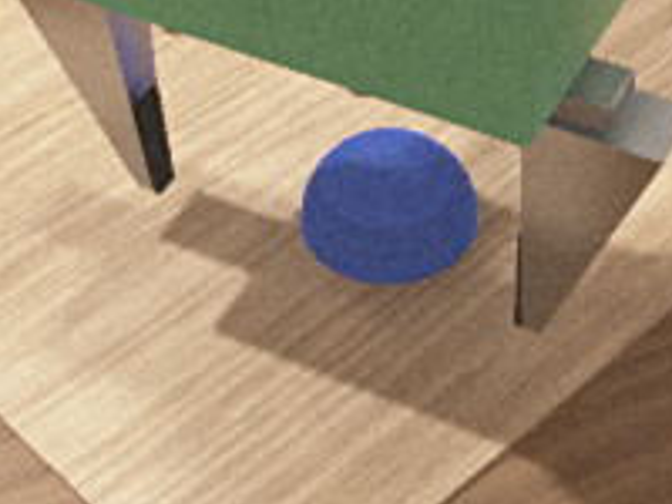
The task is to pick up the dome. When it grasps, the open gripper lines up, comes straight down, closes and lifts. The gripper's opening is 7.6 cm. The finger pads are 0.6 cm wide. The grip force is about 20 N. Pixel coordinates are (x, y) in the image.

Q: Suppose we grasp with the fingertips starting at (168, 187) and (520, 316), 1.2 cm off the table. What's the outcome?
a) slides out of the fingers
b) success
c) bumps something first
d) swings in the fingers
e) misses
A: e
